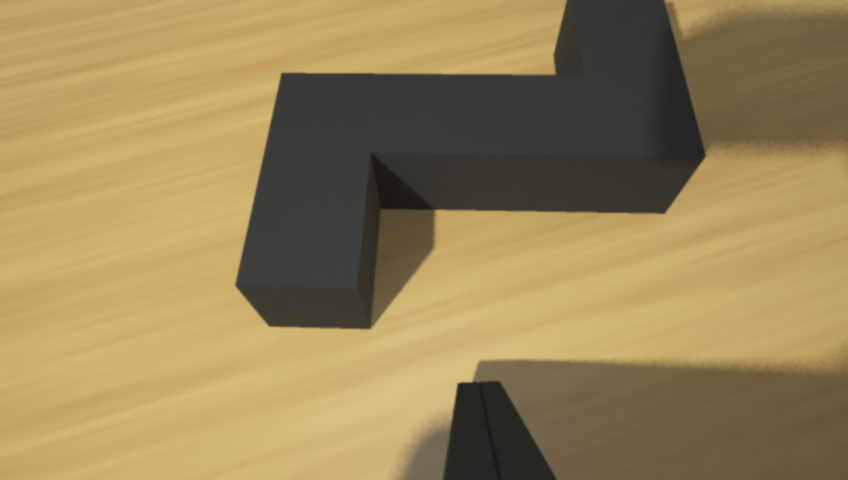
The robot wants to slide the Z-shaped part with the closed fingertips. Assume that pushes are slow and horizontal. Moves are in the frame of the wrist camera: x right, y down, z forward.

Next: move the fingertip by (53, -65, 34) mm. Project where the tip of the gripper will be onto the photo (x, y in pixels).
(650, 132)

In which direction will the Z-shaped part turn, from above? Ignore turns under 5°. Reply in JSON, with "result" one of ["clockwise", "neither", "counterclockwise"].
{"result": "counterclockwise"}

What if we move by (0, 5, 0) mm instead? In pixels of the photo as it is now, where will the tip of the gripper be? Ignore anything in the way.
(478, 417)

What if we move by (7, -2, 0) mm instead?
(508, 387)
